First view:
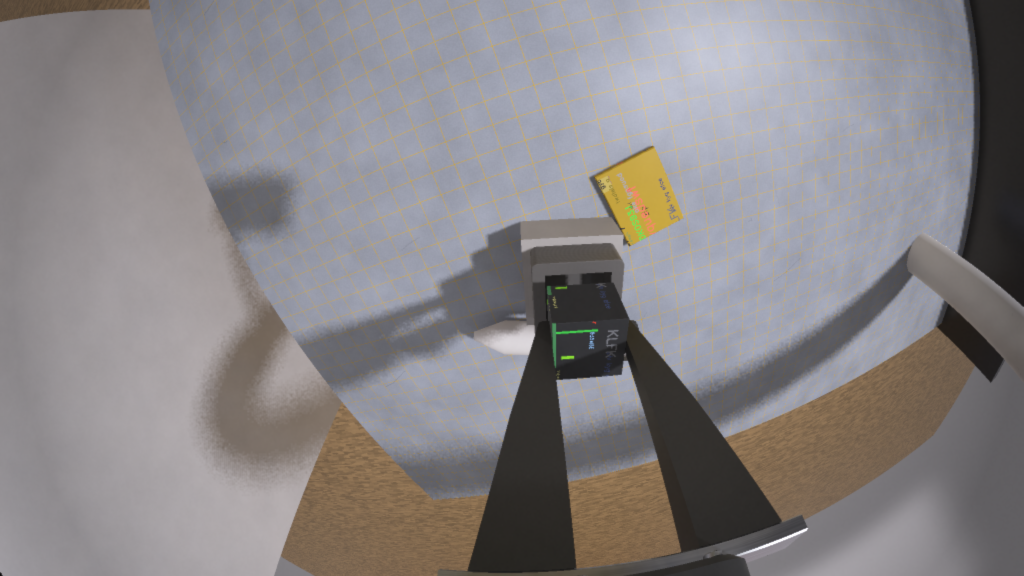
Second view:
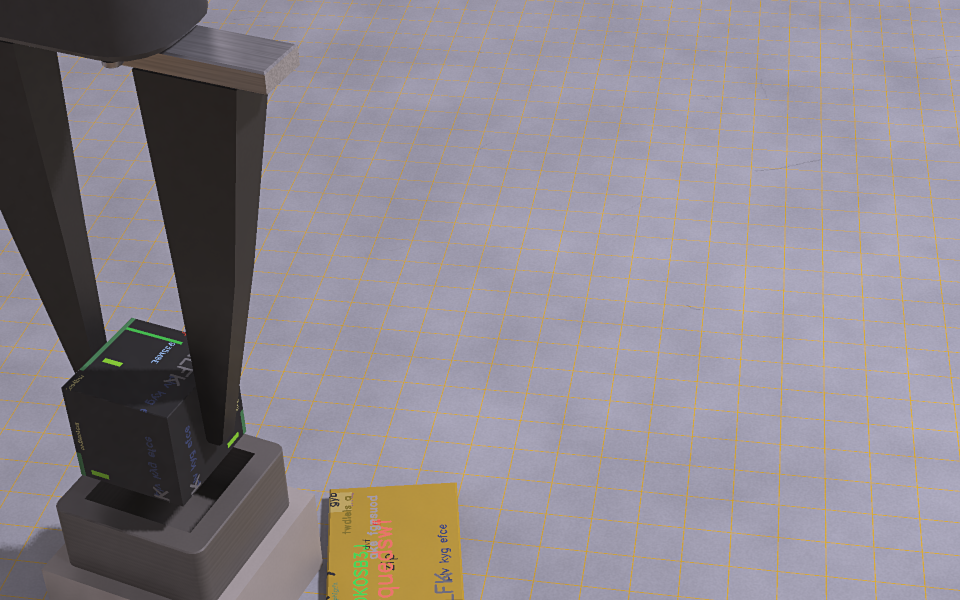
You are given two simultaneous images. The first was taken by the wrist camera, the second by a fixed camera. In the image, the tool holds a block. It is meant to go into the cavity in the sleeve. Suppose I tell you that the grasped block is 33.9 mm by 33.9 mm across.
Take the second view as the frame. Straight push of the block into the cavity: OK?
Yes. It's lined up and straight, so guide it straight in.
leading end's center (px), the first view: [579, 312]
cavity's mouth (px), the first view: [578, 302]
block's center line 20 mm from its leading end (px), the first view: [585, 335]
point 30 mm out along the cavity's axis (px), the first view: [586, 336]
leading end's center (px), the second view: [165, 453]
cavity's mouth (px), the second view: [171, 475]
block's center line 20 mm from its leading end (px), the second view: [155, 399]
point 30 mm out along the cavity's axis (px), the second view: [156, 396]
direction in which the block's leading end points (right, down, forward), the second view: [0.02, 0.80, 0.59]
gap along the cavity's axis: 8.9 mm
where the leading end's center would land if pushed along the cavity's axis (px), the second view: [169, 476]
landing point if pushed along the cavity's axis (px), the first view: [577, 303]
